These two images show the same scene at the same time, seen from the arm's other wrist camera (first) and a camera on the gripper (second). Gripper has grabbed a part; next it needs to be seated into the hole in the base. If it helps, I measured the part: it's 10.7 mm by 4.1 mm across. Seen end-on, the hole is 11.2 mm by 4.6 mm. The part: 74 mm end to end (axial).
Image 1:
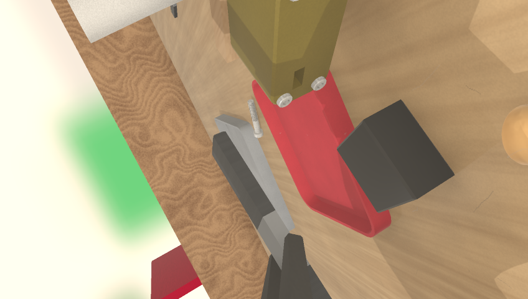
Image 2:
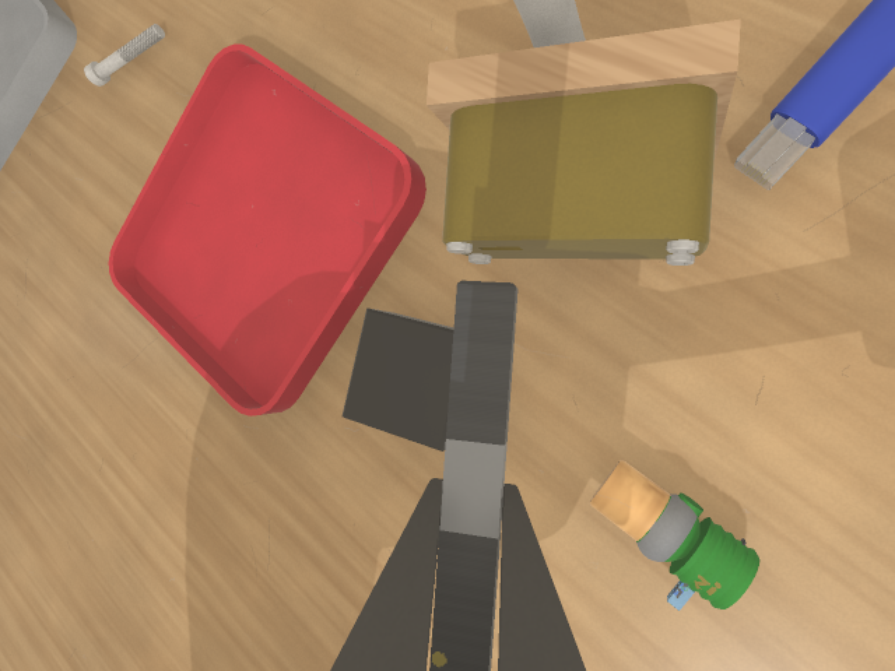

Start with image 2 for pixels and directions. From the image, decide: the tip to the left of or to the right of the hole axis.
Left

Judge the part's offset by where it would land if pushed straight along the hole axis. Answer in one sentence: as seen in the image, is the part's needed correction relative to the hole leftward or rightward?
Its needed correction is rightward.

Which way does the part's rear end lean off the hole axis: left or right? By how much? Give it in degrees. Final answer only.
Left, 0.4°

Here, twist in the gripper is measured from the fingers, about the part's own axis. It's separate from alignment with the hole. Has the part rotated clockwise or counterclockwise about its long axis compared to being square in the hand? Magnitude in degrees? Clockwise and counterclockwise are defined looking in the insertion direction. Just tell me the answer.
Counterclockwise, 8.9°

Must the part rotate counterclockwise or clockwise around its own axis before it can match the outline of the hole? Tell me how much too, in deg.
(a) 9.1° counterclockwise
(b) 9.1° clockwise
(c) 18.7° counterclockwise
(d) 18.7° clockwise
a

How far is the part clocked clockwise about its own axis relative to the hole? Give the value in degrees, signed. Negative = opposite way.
9.1

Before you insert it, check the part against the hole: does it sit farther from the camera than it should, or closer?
Closer
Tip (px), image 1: [217, 141]
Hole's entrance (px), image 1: [298, 78]
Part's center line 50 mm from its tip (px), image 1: [308, 289]
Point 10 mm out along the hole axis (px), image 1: [313, 97]
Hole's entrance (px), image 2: [500, 248]
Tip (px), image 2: [488, 282]
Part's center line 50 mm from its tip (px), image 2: [468, 555]
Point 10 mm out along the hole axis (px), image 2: [497, 287]
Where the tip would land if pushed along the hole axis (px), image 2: [492, 207]
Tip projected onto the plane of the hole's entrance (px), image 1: [197, 108]
